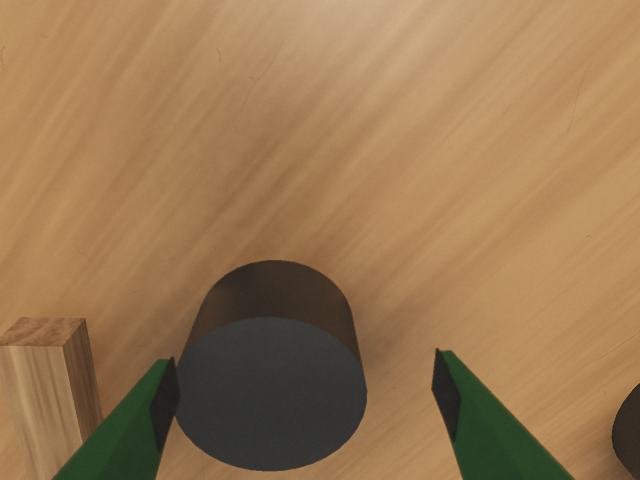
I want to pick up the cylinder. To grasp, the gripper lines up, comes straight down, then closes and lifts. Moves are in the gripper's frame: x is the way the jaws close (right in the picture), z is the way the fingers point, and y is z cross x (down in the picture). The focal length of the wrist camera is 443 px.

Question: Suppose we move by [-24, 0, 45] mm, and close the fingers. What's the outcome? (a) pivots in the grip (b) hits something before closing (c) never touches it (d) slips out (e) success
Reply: b
